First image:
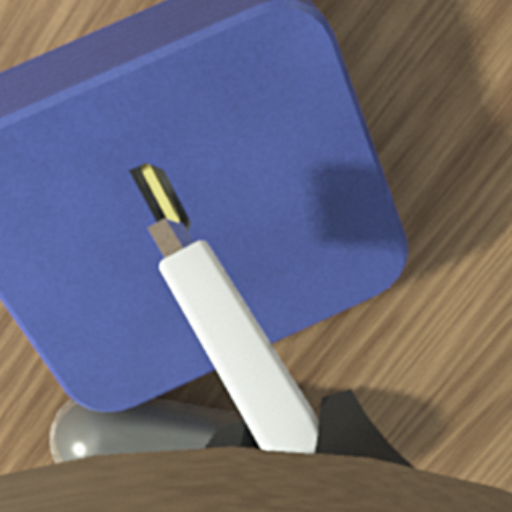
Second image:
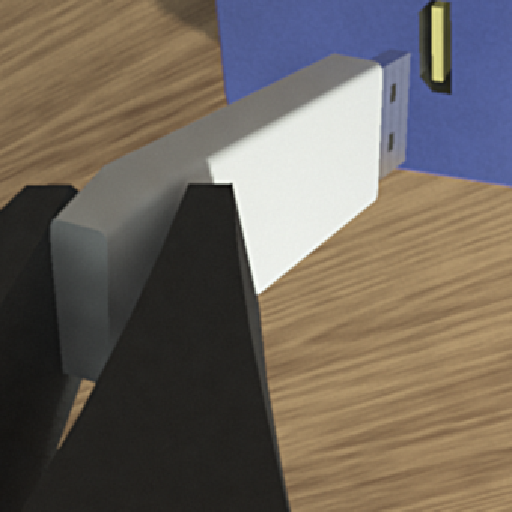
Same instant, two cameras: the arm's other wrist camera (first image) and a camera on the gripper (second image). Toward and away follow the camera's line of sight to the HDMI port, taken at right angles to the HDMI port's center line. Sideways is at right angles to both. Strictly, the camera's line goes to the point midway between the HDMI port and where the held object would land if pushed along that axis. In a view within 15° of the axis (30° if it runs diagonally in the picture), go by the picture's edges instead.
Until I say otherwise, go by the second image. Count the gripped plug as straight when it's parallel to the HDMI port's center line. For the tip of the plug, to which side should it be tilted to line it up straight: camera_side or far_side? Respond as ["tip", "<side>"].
["tip", "camera_side"]
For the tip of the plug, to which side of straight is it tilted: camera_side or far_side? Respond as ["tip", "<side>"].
["tip", "far_side"]
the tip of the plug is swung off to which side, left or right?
right
